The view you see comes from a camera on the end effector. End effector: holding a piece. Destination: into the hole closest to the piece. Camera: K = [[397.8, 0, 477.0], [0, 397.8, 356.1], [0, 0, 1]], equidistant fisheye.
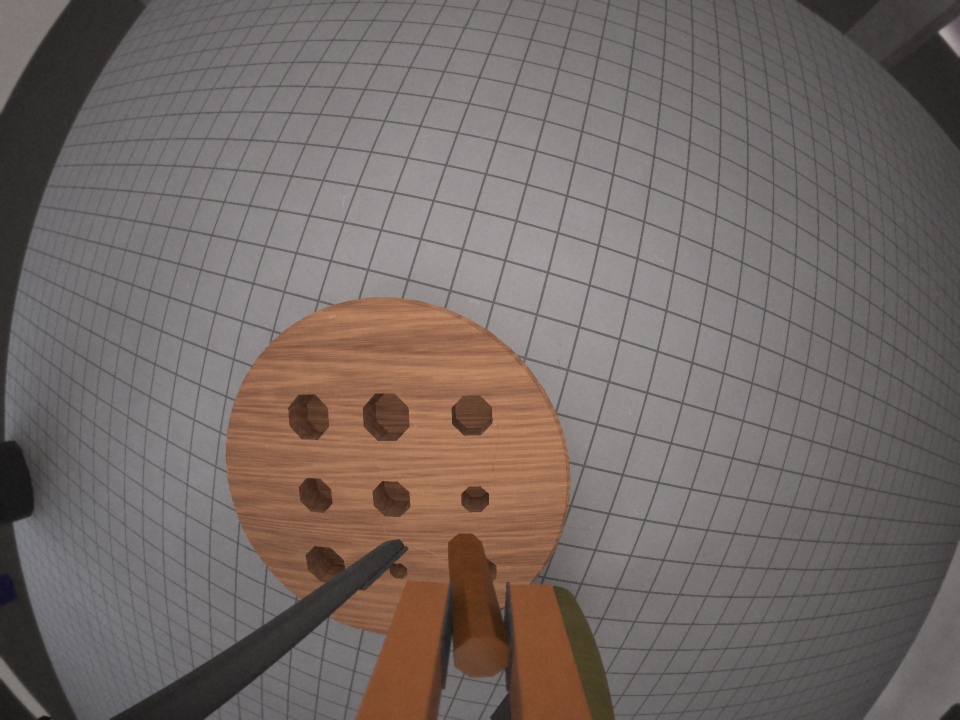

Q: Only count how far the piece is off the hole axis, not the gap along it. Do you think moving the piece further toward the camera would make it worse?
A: No

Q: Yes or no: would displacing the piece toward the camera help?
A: Yes

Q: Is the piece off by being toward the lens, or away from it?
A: Away from the lens, 5.5 mm.

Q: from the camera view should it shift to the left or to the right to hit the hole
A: to the right

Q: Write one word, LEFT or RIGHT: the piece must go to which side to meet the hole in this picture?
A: RIGHT

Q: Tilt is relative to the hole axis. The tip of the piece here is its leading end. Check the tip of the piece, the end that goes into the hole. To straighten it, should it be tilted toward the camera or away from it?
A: Toward the camera

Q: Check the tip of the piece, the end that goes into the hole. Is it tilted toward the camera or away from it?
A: Away from it

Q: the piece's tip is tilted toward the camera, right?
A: no

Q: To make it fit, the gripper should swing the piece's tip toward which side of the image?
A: Right

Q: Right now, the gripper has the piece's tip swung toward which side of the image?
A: Left
